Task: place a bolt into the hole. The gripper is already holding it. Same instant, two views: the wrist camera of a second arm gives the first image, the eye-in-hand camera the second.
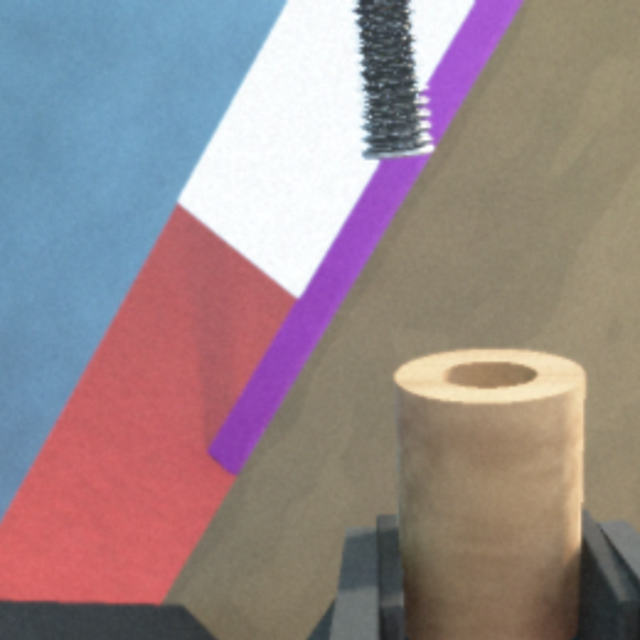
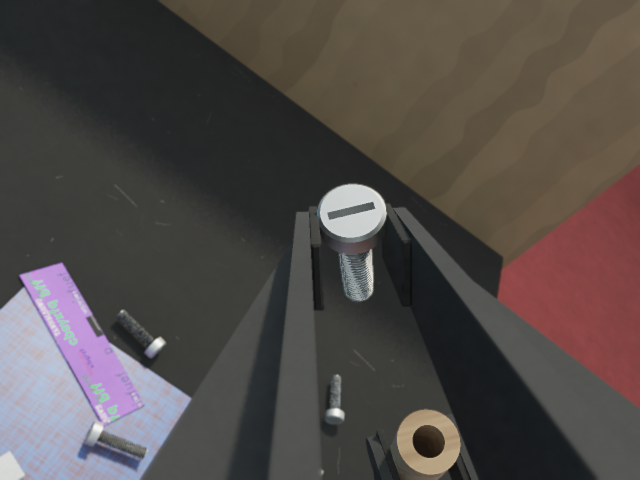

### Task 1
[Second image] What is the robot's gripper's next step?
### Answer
Tilt the bolt's tail end 6° right, pivoting on its tip. Shift the bolt 29 mm right and 30 mm to the near side. Then guide it straight in.
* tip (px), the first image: (397, 155)
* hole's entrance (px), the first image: (489, 374)
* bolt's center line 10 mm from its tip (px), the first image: (387, 55)
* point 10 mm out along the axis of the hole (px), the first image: (489, 257)
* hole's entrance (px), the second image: (428, 441)
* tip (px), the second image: (358, 288)
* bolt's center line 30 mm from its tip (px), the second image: (353, 229)
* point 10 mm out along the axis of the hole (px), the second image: (434, 433)
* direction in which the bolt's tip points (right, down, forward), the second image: [0.09, 0.51, 0.85]
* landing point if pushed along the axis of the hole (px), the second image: (356, 306)
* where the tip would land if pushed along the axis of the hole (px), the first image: (399, 271)
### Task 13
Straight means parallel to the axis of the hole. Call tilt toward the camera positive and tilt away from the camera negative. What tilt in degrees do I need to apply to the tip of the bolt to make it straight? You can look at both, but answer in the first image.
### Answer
-4°
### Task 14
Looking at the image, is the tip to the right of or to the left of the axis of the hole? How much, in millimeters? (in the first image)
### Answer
left, 8 mm
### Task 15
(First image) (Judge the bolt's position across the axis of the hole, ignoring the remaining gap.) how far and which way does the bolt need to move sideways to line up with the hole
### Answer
8 mm right
